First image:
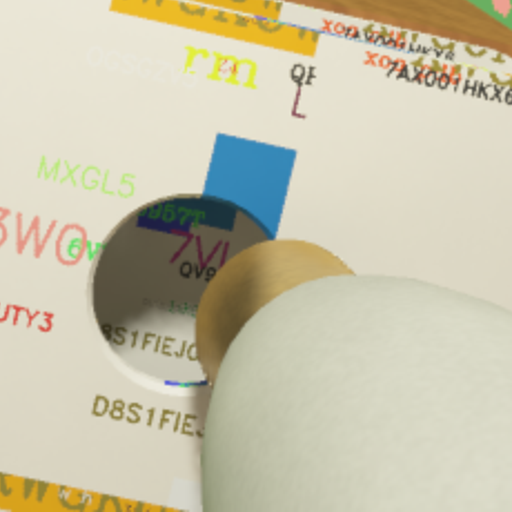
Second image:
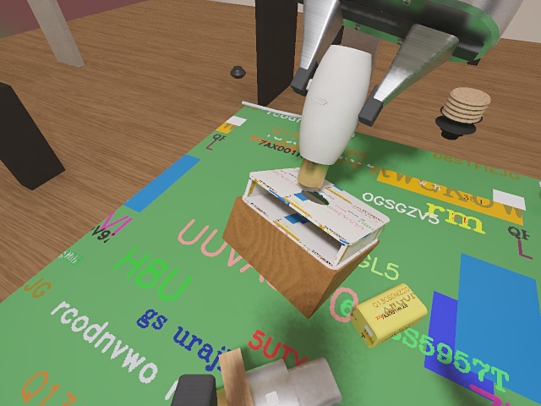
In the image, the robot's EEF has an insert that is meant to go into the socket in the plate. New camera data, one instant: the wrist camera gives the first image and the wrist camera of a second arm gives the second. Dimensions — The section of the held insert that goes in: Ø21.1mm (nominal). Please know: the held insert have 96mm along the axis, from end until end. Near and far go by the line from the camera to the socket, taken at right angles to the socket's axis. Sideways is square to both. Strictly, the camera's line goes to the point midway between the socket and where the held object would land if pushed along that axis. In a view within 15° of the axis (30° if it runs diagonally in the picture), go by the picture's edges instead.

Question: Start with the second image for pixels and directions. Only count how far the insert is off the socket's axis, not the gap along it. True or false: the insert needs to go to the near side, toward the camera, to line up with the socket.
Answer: True

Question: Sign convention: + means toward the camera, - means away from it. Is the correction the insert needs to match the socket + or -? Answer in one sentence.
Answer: The correction is +.

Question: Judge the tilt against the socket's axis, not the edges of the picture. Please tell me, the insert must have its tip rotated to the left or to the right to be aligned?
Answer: To the left.

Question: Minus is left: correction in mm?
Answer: 9.3 mm

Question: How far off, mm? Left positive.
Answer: 9.3 mm
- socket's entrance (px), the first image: [189, 295]
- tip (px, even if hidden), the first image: [279, 325]
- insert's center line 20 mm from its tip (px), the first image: [339, 406]
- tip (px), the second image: [309, 182]
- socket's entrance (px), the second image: [315, 196]
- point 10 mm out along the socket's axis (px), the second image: [320, 185]
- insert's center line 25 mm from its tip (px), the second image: [318, 152]
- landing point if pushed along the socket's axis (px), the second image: [305, 190]
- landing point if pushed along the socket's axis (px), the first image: [266, 297]
